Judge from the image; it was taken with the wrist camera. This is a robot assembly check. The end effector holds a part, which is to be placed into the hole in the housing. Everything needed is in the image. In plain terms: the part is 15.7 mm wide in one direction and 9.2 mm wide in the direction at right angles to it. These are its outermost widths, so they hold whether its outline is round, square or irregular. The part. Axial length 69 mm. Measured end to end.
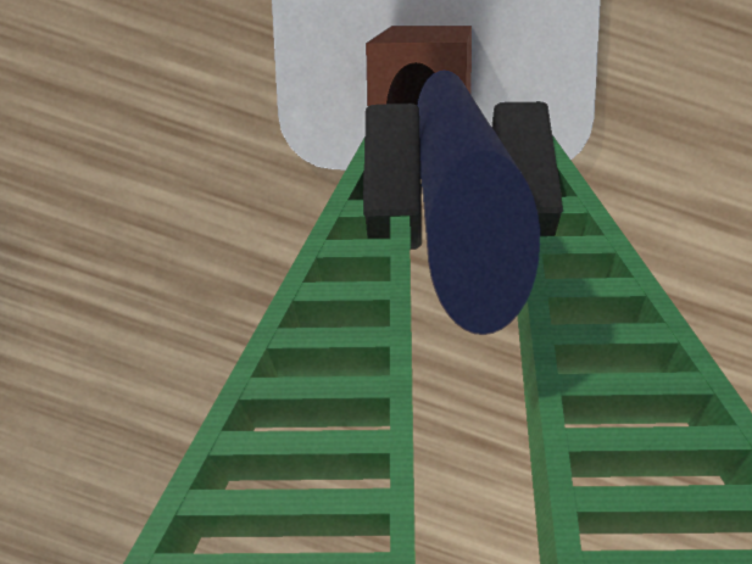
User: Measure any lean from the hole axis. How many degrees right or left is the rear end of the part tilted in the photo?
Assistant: 6° right.

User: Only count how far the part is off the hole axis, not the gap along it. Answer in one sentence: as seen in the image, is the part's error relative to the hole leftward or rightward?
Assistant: Its error is rightward.

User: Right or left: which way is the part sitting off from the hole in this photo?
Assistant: right

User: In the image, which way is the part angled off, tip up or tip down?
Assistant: Tip down

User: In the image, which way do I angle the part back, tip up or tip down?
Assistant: Tip up

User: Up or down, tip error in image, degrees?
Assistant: Down 3°
